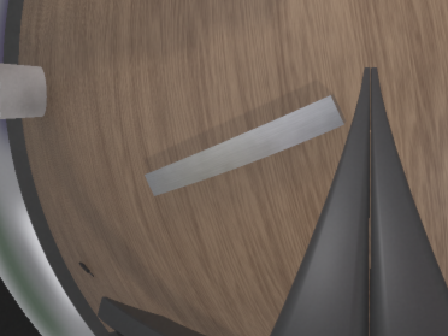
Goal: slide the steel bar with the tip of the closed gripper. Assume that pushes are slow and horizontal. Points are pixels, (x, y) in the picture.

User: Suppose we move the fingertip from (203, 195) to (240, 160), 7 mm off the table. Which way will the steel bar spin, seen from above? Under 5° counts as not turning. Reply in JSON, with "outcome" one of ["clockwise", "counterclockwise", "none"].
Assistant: {"outcome": "none"}
